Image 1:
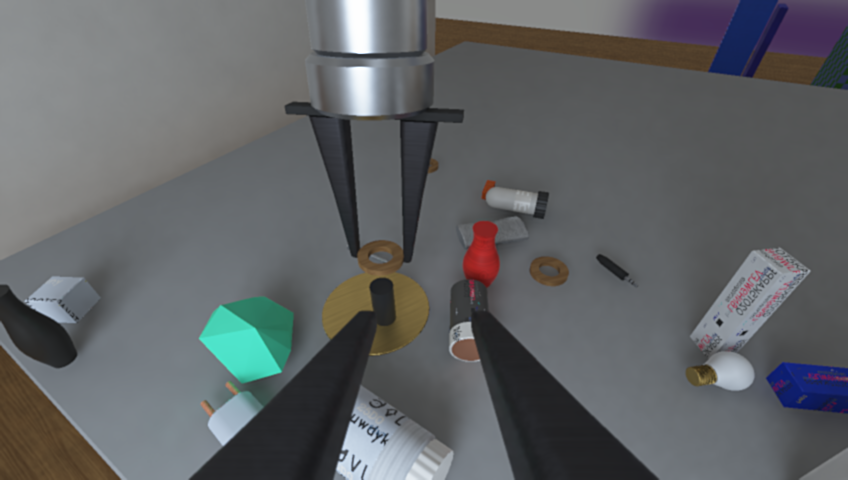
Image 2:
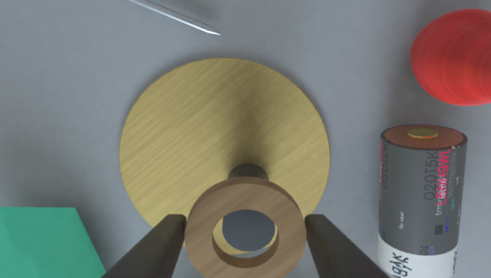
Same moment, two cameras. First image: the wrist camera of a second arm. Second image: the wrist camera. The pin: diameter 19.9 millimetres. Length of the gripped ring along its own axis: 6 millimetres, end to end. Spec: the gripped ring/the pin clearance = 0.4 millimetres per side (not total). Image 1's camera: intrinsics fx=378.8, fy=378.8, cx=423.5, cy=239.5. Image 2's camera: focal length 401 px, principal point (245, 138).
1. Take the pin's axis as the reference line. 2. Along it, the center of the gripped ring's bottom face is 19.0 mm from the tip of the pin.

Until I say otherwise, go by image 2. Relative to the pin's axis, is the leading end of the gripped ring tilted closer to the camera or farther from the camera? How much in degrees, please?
farther, 1 deg
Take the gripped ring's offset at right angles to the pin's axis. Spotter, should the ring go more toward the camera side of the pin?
No
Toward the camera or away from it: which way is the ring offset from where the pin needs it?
Toward
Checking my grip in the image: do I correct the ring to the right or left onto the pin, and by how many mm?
Right, 1 mm
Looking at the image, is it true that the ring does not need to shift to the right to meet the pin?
No
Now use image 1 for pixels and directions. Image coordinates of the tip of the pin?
(381, 285)
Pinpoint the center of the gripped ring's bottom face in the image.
(381, 259)
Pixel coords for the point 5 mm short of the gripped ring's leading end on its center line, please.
(380, 255)
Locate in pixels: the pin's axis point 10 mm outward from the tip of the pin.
(380, 277)
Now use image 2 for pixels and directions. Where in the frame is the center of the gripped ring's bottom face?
(245, 230)
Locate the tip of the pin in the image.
(248, 228)
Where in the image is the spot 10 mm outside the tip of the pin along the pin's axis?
(248, 244)
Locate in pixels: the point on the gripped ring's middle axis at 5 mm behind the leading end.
(245, 238)
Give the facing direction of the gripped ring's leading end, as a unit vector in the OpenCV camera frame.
[-0.03, -0.31, 0.95]
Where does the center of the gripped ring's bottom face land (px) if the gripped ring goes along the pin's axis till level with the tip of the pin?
(245, 202)
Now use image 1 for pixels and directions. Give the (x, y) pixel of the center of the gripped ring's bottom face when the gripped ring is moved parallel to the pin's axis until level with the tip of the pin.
(382, 276)
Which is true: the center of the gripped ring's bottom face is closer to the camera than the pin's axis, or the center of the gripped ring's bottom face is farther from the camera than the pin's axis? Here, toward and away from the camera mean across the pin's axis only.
farther
